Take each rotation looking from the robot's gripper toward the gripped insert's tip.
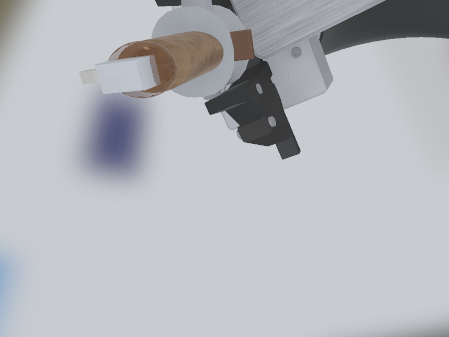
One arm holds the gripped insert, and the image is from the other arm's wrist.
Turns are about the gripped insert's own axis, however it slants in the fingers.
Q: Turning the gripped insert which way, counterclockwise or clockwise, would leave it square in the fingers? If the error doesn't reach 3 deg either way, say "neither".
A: clockwise
